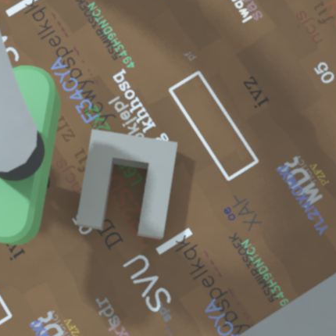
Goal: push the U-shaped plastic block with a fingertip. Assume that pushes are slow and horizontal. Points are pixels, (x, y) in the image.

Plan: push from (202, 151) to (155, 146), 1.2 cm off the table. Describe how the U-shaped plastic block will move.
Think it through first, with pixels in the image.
In the image, it goes mostly left.
The center of mass is at (128, 179).
The push's line passes above the center of mass.
Pushing left, above the center of mass, turns it counterclockwise.
Answer: It slides, and turns counterclockwise by about 15° (seen from above).
